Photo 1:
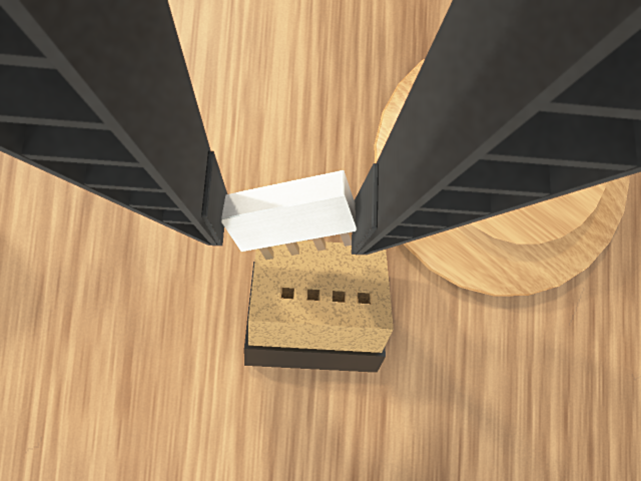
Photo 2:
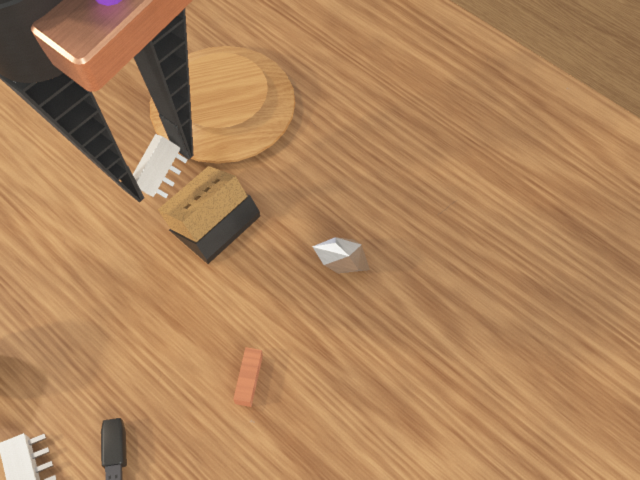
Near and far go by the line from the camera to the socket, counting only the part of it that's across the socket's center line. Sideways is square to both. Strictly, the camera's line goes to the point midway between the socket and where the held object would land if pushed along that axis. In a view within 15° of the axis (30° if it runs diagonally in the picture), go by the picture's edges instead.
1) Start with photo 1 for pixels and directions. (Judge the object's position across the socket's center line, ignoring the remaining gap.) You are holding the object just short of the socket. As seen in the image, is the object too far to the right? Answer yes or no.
No

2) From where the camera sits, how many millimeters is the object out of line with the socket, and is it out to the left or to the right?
8.0 mm, to the left

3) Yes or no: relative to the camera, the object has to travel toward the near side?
Yes

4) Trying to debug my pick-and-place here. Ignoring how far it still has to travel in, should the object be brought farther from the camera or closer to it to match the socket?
Closer

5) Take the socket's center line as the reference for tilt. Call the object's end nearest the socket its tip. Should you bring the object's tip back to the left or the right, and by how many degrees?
The left, 23°

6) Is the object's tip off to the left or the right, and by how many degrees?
The right, 23°
